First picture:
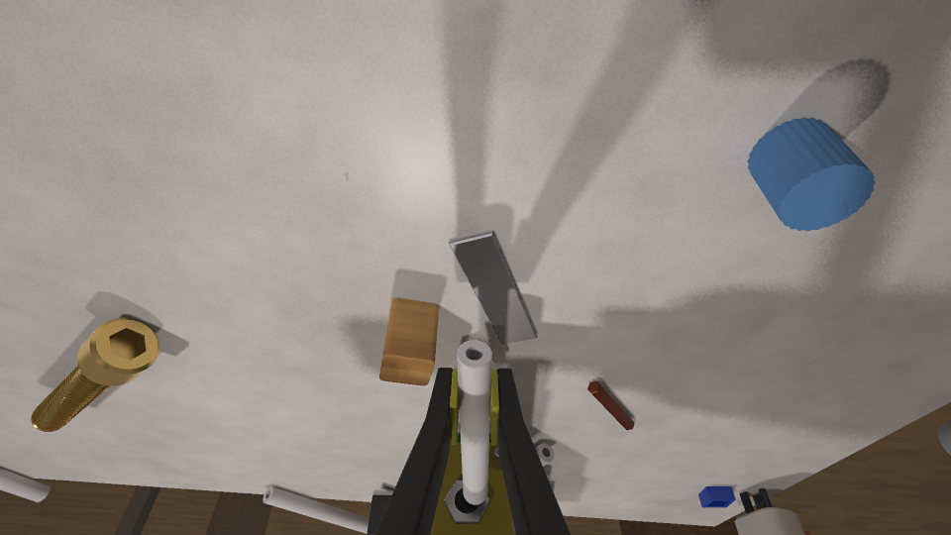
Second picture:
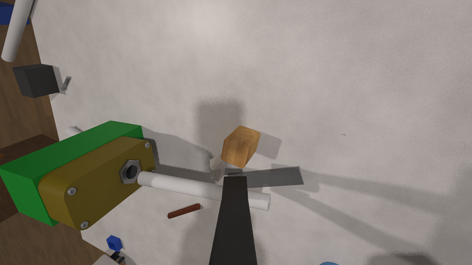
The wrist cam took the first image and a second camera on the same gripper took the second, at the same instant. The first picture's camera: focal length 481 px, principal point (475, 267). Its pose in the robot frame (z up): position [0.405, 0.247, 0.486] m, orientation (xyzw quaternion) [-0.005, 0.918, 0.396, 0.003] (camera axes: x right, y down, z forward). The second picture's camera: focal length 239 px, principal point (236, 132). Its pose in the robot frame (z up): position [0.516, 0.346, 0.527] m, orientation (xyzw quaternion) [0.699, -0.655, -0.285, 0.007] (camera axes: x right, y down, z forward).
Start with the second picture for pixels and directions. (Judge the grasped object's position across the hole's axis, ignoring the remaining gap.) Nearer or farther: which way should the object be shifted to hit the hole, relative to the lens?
Nearer

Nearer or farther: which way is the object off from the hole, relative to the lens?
Farther

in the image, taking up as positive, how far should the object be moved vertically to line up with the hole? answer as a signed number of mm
+2.5 mm

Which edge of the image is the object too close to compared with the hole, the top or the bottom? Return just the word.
bottom

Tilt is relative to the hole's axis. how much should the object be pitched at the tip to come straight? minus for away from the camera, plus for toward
-3°

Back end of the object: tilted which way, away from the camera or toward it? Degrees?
Away from the camera, 3°

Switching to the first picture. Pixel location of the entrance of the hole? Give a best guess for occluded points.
(467, 500)

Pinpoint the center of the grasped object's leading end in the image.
(475, 492)

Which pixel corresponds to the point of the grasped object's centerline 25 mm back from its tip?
(475, 467)

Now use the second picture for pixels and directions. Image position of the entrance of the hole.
(131, 172)

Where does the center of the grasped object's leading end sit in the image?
(142, 178)

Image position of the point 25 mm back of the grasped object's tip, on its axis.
(168, 183)

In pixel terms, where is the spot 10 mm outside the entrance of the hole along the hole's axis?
(141, 174)

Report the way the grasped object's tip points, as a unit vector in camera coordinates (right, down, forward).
[-0.95, -0.10, 0.30]

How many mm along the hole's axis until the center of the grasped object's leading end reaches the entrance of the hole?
9.3 mm

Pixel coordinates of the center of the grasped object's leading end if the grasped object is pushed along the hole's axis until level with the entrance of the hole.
(133, 175)

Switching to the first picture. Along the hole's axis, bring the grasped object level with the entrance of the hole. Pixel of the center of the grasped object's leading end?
(475, 498)
